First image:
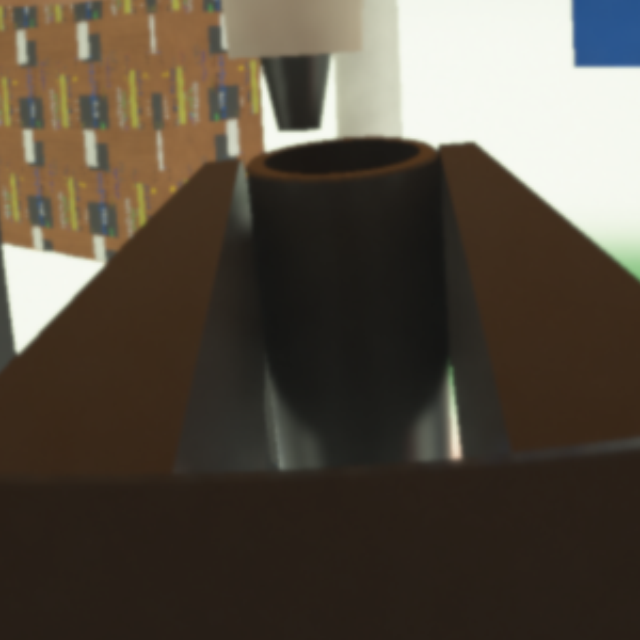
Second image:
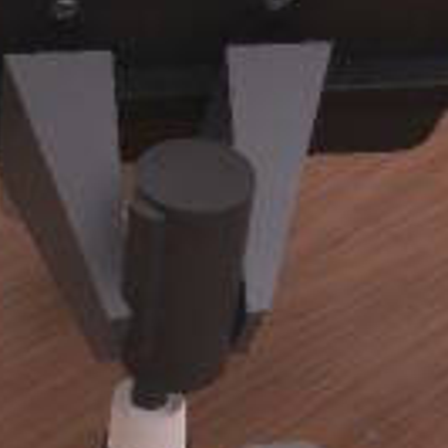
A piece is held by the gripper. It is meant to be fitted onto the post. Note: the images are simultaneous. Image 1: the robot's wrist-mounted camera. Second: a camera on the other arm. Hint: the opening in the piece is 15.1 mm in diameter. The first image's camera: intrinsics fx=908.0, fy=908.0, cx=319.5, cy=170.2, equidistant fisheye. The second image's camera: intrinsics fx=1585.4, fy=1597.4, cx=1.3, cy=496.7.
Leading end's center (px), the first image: [341, 155]
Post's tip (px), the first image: [299, 130]
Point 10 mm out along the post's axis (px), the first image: [305, 235]
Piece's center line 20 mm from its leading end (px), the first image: [357, 347]
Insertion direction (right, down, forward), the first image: [-0.05, -0.99, -0.14]
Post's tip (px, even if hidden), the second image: [150, 365]
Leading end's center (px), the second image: [174, 356]
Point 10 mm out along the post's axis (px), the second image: [151, 317]
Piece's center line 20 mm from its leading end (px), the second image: [185, 263]
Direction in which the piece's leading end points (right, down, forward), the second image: [-0.01, 0.67, 0.74]
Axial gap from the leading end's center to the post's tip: 2.7 mm
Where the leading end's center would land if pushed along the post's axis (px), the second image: [173, 369]
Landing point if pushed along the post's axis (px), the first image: [340, 126]
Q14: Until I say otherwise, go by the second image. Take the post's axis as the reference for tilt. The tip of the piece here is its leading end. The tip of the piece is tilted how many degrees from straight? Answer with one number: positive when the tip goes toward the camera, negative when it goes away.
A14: -5°
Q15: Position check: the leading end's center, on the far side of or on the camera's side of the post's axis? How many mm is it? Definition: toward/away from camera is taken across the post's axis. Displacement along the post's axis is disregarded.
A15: 0.9 mm to the camera's side
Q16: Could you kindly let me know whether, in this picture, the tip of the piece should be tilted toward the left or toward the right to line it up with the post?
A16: The tip should be tilted toward the right.
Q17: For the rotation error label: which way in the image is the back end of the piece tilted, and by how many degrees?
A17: Right, 3°
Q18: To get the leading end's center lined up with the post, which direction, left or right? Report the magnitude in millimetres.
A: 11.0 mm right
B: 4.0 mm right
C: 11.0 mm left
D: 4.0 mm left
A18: D
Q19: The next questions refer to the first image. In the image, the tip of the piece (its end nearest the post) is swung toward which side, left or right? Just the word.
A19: left
